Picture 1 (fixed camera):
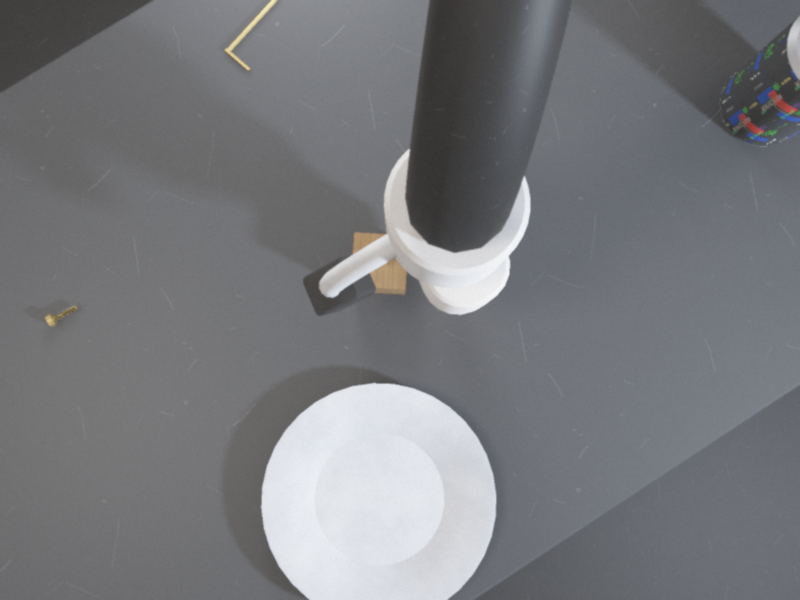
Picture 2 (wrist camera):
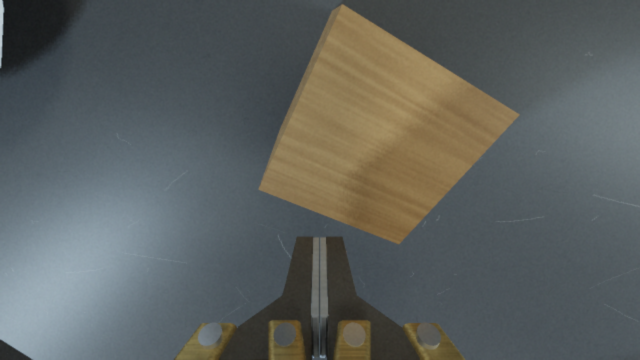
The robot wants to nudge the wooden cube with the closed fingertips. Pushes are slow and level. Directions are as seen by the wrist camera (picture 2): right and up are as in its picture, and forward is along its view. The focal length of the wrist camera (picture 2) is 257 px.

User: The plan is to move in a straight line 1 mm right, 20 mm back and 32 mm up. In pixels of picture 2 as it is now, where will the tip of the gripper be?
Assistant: [323, 155]

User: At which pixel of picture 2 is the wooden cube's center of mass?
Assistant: [364, 123]

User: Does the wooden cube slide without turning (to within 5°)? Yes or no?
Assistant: No
